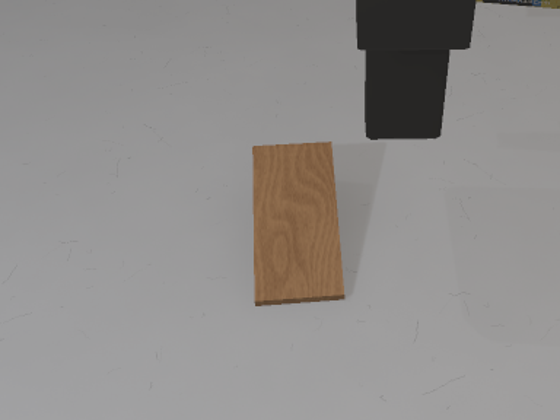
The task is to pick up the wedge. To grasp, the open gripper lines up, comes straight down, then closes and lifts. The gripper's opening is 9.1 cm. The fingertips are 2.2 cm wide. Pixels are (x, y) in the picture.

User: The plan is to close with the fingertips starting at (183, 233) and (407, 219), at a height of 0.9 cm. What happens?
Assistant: It's held firmly, and lifts cleanly.
